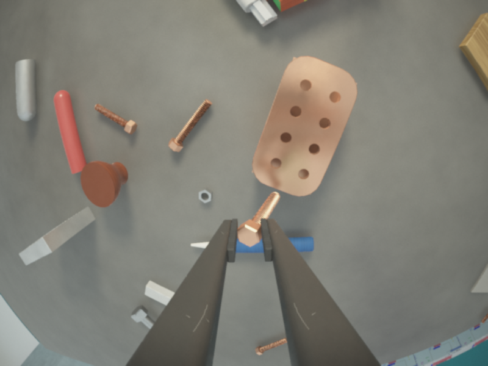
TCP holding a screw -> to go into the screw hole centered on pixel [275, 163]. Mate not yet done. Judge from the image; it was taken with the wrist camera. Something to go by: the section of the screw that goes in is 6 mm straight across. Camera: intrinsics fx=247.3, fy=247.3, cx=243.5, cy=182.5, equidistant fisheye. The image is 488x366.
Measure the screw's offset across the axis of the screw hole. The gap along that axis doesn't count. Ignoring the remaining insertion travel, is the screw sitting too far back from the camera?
Yes.
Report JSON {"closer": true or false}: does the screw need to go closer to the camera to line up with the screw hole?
{"closer": true}
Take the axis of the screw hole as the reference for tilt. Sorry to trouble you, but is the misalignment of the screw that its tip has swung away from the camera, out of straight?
No
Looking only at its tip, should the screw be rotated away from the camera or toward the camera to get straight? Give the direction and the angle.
Away from the camera, 2°
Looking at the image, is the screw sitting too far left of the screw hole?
No
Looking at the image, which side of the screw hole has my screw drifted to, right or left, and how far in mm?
Right, 2 mm
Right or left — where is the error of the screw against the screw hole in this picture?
Right
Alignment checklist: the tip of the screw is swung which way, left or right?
right
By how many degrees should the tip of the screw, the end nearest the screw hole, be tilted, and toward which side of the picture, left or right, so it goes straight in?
12° to the left
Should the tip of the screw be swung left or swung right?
It should be swung left.
